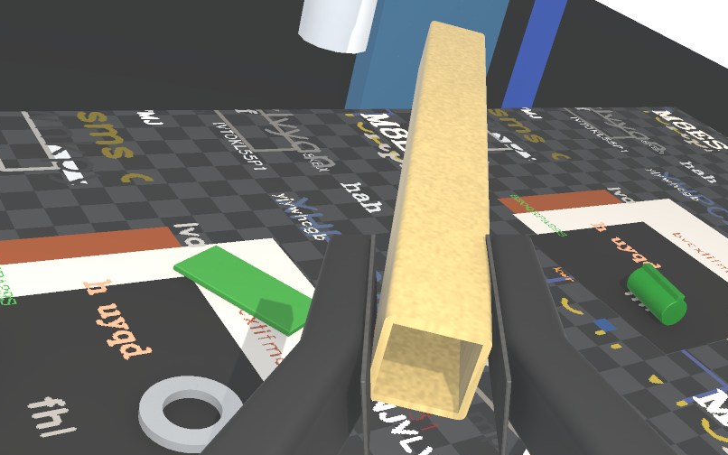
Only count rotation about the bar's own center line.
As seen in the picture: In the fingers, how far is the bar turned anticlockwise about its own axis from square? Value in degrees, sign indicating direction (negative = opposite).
-14
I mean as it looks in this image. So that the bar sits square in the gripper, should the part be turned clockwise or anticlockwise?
anticlockwise
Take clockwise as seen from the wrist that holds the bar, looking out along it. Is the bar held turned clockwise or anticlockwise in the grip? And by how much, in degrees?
clockwise, 14 degrees
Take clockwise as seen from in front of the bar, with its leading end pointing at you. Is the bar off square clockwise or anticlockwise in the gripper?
anticlockwise
